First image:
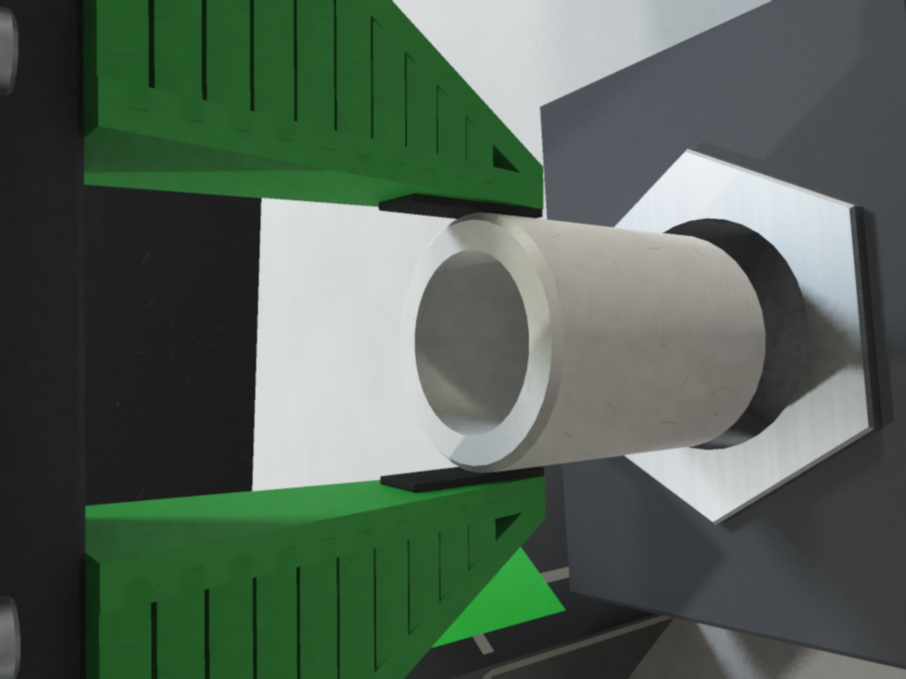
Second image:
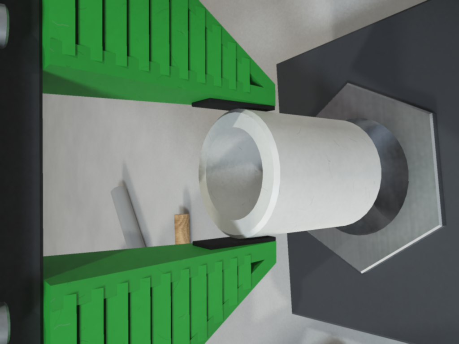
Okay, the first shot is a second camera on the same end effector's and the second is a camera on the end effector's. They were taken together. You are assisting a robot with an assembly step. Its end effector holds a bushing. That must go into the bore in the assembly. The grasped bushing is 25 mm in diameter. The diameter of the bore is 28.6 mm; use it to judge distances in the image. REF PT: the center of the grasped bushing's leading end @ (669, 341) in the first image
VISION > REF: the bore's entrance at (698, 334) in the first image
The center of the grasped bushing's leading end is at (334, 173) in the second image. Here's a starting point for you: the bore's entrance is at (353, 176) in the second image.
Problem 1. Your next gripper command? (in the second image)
It's lined up and straight, so slide it straight in.
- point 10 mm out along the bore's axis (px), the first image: (645, 334)
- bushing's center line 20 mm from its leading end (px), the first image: (546, 342)
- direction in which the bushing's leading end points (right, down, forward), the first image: [0.80, 0.00, 0.60]
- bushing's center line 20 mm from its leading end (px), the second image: (271, 173)
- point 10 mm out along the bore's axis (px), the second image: (326, 177)
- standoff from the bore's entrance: 6.5 mm
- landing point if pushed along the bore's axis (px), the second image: (351, 173)
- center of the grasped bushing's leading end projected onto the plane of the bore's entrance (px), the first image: (703, 341)
